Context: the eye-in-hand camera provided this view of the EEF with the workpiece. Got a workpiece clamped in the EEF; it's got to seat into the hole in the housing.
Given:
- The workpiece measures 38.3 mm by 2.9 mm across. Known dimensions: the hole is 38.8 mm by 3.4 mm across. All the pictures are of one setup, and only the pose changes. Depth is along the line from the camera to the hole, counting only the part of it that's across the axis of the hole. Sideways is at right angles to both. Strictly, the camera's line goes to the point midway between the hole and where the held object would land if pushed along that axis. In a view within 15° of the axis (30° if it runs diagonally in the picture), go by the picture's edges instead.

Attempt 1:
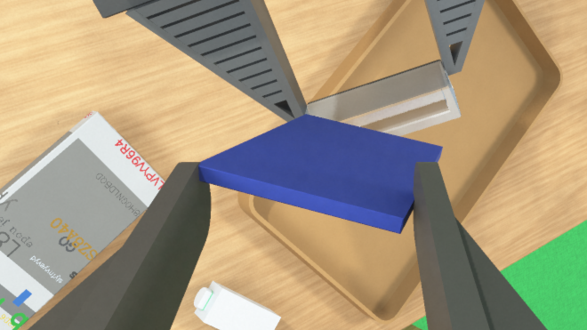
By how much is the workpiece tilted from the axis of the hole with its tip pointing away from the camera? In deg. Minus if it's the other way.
+12
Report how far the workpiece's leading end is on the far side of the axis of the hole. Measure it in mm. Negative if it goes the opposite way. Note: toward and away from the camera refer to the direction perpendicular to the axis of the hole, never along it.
+0.2
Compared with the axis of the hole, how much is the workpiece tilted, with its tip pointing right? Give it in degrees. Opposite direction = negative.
+12
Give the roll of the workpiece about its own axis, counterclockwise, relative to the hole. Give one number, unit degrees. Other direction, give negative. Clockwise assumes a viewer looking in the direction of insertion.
-29
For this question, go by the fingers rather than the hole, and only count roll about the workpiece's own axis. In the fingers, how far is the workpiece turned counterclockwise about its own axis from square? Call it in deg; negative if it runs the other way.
-11
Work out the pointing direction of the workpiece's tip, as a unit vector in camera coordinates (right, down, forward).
[0.22, -0.25, 0.94]
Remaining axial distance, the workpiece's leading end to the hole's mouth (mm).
5.1 mm

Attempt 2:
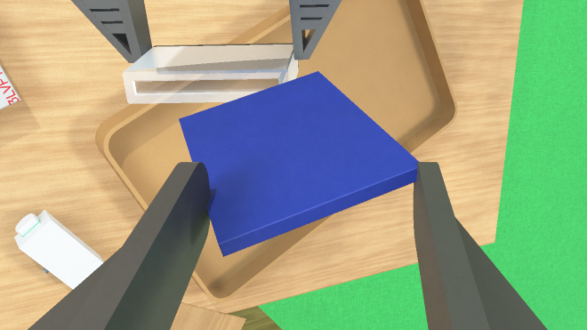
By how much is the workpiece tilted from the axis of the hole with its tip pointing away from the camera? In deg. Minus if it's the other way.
+11
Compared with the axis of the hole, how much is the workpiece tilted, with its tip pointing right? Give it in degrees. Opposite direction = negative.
-16
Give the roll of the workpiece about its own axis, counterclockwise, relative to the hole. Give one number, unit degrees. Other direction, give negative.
+12
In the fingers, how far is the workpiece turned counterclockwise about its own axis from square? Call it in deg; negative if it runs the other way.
+14
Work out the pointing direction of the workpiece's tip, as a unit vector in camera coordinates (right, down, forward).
[-0.34, -0.41, 0.85]
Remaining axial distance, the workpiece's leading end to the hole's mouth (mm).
6.7 mm
